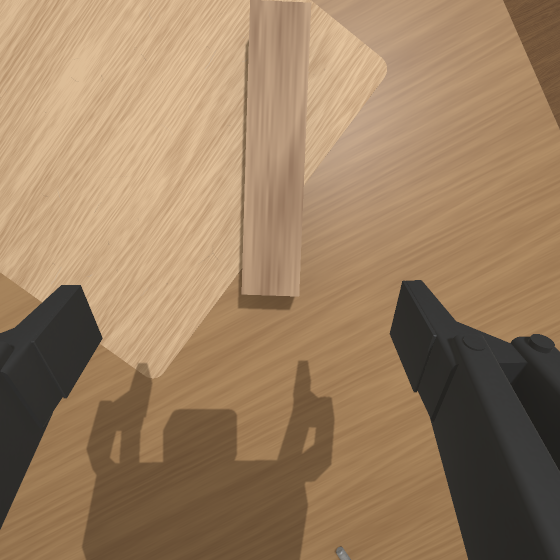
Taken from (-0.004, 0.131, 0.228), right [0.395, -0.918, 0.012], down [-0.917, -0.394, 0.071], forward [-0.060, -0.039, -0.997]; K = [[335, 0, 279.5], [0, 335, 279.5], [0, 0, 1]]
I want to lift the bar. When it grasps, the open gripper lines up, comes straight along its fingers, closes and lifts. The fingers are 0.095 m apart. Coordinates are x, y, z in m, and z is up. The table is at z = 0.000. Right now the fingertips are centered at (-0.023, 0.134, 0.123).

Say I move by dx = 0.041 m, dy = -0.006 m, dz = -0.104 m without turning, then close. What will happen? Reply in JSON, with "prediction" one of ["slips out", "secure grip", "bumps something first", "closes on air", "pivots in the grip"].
{"prediction": "secure grip"}

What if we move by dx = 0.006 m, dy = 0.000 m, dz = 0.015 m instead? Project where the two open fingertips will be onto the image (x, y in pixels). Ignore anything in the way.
(69, 303) and (424, 298)

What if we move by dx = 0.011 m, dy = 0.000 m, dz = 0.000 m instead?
(106, 279) and (410, 275)
